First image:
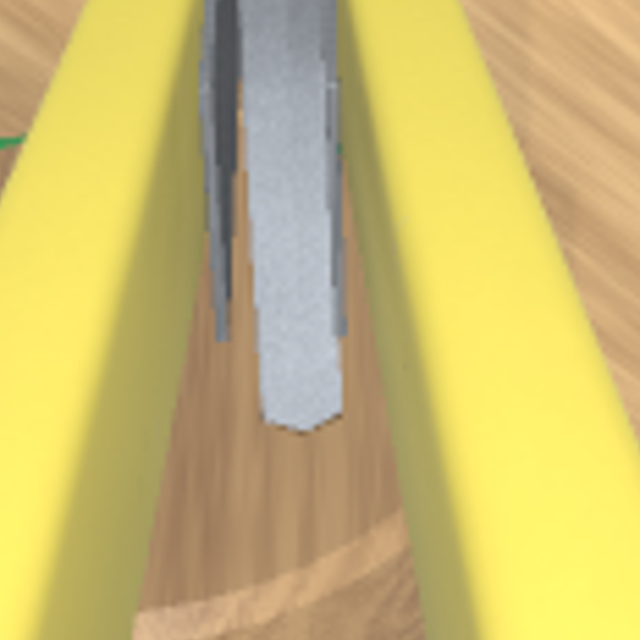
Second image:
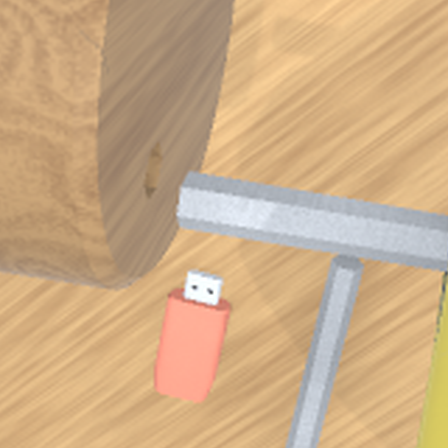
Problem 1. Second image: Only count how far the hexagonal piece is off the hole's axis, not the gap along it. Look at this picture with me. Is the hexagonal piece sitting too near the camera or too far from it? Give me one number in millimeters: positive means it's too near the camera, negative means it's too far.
+5.6 mm
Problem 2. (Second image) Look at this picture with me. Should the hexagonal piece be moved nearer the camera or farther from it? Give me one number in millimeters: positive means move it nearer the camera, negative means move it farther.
-5.6 mm
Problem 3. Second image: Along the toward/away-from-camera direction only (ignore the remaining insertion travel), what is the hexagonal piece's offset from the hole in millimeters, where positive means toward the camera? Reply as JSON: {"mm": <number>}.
{"mm": 5.6}
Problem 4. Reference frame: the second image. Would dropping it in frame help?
No
